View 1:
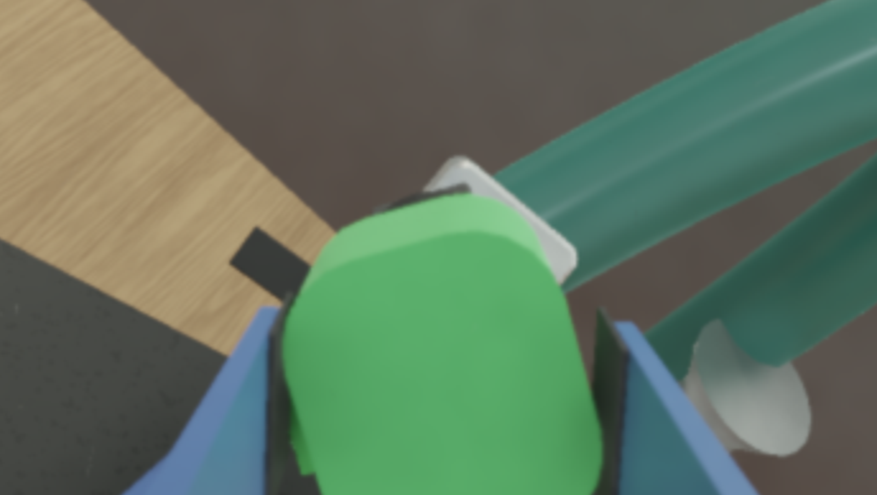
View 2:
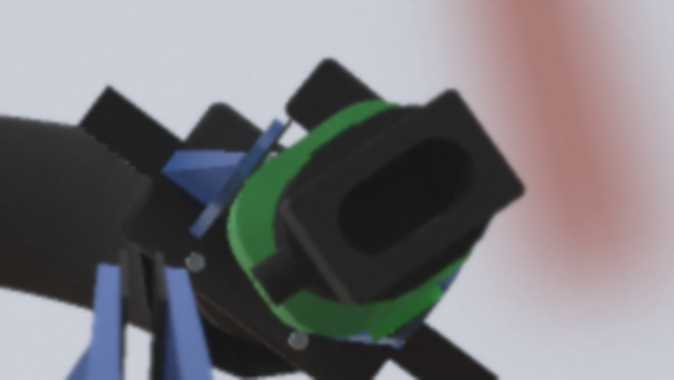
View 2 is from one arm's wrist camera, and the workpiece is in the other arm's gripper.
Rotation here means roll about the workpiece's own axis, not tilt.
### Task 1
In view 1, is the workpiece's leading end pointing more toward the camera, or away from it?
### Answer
Away
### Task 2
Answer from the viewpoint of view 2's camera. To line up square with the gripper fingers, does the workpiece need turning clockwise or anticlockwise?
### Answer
Anticlockwise
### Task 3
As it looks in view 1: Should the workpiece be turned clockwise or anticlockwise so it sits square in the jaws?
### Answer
Clockwise
